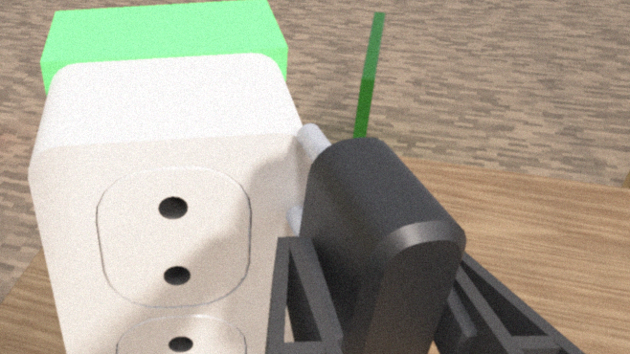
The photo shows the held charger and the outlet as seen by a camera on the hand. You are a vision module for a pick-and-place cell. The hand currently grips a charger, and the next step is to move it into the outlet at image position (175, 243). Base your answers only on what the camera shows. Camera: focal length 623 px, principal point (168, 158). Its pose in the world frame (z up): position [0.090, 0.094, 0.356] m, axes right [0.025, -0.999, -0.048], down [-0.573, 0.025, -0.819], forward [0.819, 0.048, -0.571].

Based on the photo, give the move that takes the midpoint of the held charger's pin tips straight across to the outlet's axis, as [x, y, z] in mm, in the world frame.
[-1.5, 24.9, -16.5]

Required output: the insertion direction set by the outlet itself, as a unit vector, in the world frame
[1.00, 0.06, 0.00]

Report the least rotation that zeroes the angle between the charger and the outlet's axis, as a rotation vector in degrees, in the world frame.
[0, 0, -9]

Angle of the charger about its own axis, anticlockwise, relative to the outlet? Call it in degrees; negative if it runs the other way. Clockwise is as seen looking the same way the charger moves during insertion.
-3

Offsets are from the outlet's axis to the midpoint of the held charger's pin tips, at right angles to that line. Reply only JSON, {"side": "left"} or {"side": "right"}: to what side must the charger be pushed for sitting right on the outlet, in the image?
{"side": "left"}

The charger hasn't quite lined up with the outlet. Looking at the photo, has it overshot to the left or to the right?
It has overshot to the right.

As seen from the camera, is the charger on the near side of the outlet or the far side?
near

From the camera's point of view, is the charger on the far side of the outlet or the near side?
The near side

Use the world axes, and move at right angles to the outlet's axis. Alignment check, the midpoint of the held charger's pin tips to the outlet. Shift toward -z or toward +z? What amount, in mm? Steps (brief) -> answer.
Move to the right ≈ -27.2 mm, along [0.06, -0.99, 0.16]
Move further from the camera ≈ 12.3 mm, along [0.01, -0.16, -0.99]
z: -27.2 × 0.16 + 12.3 × -0.99 = -16.5 mm
=> -z, 16.5 mm

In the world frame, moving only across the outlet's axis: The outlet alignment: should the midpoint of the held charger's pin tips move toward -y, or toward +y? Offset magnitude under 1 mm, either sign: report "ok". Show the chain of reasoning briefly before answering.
Move to the right ≈ -27.2 mm, along [0.06, -0.99, 0.16]
Move further from the camera ≈ 12.3 mm, along [0.01, -0.16, -0.99]
y: -27.2 × -0.99 + 12.3 × -0.16 = 25.0 mm
=> +y

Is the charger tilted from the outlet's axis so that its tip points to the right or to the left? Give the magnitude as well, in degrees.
left, 9°

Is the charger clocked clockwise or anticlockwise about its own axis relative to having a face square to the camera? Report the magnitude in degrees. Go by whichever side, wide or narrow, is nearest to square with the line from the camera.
clockwise, 32°

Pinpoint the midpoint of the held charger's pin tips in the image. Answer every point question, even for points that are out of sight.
(300, 174)

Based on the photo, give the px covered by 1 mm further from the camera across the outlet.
3.6

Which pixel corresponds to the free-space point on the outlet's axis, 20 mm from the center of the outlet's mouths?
(179, 318)

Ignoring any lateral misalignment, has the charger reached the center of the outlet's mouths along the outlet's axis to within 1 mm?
yes

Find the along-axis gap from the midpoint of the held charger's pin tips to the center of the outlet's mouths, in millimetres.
0.6 mm

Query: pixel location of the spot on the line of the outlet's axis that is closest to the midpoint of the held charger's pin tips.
(175, 245)

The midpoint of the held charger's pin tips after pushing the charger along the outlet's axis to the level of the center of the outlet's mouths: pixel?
(300, 172)
